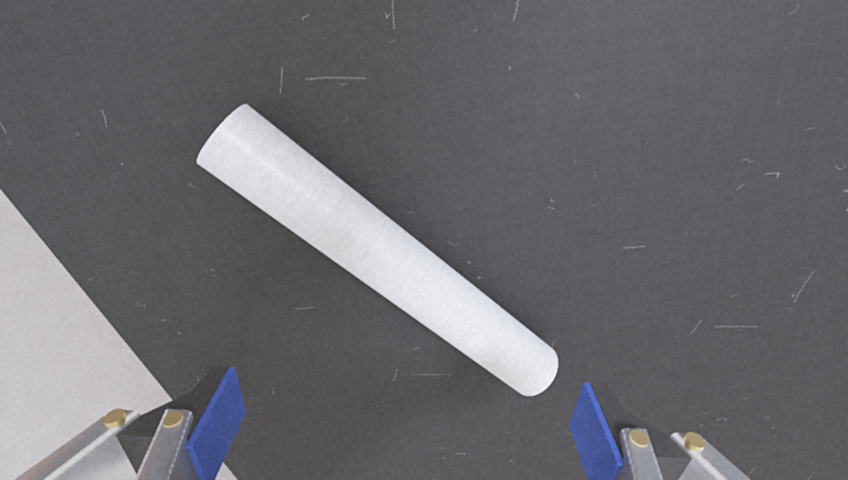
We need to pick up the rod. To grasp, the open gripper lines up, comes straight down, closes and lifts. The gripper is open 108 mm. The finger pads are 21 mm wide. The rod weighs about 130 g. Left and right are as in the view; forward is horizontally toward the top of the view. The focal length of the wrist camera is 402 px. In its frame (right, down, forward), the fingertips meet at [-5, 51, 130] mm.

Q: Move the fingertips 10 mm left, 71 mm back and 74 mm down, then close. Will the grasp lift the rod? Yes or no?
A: No

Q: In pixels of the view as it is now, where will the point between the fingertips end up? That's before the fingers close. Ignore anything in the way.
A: [399, 372]

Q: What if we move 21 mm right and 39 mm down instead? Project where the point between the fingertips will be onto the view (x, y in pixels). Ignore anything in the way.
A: [465, 316]

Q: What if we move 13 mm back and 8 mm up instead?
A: [409, 444]

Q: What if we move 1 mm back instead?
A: [409, 398]
